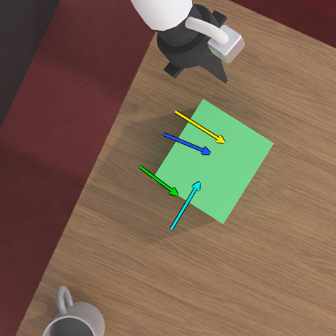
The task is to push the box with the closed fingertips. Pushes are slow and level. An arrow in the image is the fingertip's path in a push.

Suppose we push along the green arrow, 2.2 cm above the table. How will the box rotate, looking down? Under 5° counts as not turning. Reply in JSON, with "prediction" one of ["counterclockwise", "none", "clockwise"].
{"prediction": "counterclockwise"}
